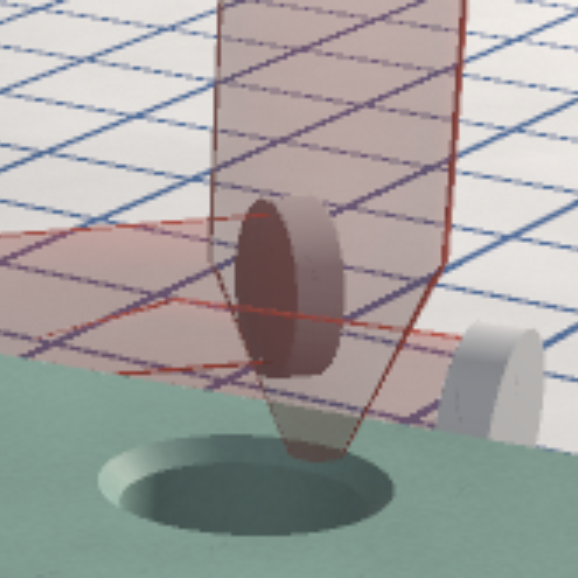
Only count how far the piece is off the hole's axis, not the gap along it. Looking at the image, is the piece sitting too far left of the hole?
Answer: No
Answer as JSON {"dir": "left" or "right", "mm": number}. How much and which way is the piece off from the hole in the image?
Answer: {"dir": "right", "mm": 6.0}
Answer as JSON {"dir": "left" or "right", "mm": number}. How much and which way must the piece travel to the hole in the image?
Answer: {"dir": "left", "mm": 6.0}
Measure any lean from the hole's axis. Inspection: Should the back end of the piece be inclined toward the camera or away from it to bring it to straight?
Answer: The back end should be inclined 4.3° away from the camera.
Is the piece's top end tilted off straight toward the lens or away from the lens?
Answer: Toward the lens, 4.3 degrees.
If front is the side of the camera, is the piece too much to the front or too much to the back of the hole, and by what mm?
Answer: Too much to the back, 5.9 mm.
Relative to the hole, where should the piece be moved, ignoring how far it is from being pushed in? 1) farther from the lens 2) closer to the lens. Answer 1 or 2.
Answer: 2
